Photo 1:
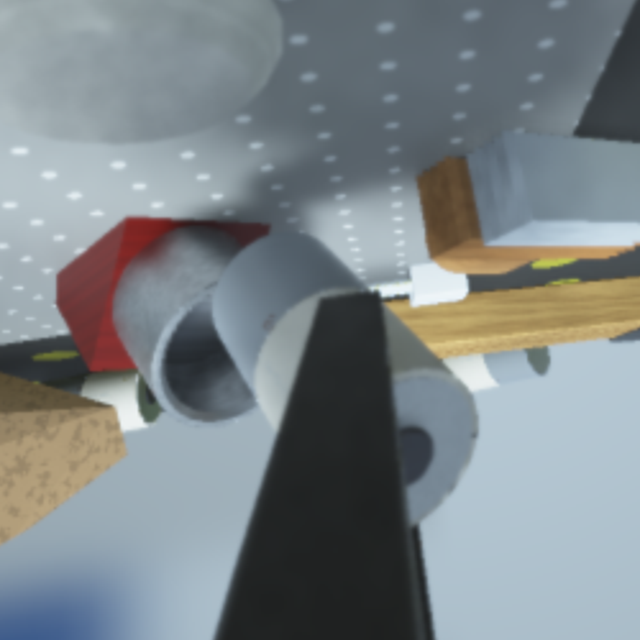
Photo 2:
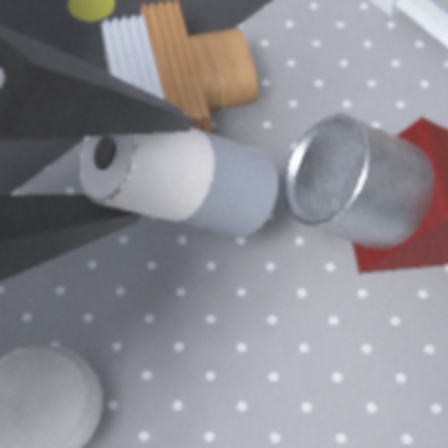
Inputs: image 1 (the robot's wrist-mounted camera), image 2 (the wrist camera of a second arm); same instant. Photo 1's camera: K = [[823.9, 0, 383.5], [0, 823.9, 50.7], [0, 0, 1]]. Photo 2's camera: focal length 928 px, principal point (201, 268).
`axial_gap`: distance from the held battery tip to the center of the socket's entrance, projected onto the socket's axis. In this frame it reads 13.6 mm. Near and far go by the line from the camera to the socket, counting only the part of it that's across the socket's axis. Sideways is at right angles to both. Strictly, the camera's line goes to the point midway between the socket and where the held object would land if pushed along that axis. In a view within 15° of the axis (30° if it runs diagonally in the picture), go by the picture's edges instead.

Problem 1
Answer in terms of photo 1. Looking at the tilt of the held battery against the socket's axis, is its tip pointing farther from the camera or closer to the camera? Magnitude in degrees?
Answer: farther, 4°

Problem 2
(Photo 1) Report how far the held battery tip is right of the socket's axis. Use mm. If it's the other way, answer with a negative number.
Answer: 14

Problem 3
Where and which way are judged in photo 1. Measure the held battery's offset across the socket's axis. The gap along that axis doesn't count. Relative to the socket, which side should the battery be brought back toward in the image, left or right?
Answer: Left

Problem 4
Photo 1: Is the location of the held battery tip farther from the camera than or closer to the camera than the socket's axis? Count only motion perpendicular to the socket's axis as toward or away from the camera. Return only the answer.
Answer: closer

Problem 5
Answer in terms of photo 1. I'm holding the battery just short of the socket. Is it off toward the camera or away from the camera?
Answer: It's off toward the camera.
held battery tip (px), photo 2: (247, 192)
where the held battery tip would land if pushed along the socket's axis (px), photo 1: (248, 266)

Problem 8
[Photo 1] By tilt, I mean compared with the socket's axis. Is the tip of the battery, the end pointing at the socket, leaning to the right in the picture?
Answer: Yes

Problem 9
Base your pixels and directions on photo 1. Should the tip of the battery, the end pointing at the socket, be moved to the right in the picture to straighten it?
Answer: No
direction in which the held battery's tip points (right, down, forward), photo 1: [-0.46, -0.19, 0.87]
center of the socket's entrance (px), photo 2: (323, 169)
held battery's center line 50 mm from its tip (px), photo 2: (106, 153)
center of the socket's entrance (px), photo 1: (233, 352)
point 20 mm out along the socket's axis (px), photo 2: (271, 148)
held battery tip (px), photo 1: (278, 294)
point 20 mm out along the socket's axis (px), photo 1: (275, 403)
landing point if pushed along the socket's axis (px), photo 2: (281, 205)

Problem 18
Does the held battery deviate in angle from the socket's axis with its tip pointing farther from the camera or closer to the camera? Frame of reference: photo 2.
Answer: farther

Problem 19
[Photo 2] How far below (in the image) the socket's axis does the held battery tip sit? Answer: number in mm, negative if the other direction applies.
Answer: 14

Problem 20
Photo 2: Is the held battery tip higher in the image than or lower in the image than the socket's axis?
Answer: lower
